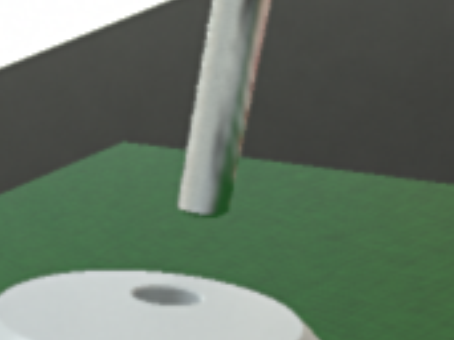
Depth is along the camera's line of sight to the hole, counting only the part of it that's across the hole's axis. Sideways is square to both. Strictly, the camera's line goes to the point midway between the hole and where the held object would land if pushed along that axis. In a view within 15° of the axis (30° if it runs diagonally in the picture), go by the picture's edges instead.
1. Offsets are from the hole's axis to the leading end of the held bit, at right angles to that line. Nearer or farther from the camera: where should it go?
nearer
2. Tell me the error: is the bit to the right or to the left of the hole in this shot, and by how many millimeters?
To the right, 3.0 millimeters
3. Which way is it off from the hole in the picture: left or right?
Right
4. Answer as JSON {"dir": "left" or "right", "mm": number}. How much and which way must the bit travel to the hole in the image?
{"dir": "left", "mm": 3.0}
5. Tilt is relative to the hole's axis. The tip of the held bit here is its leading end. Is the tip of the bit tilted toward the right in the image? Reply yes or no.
no
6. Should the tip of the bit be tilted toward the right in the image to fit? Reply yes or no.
yes
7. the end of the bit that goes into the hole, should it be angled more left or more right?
right
